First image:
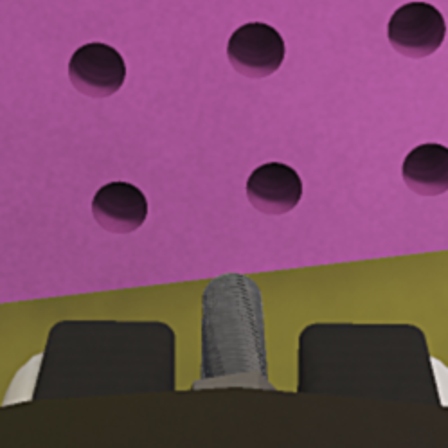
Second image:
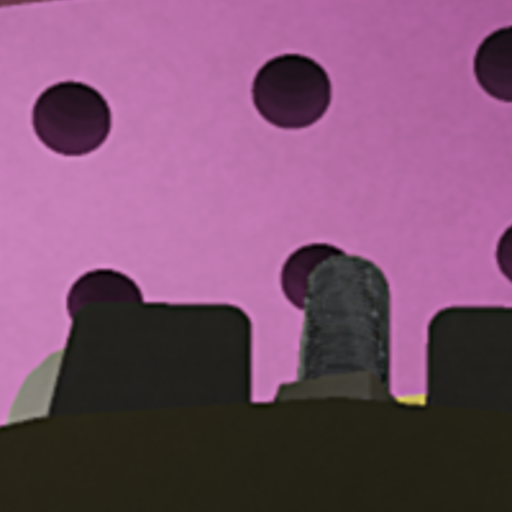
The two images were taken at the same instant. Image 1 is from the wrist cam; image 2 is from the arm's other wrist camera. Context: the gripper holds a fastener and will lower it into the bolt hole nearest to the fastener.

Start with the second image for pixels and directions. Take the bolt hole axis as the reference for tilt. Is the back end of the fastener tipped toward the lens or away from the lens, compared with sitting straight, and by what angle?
Toward the lens, 2°

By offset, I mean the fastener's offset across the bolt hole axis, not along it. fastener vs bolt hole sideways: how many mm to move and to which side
4.0 mm, left

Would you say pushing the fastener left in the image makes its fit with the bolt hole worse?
No

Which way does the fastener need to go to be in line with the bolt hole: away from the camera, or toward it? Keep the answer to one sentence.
It needs to go toward the camera.

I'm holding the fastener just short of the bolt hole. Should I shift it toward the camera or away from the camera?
I should shift it toward the camera.
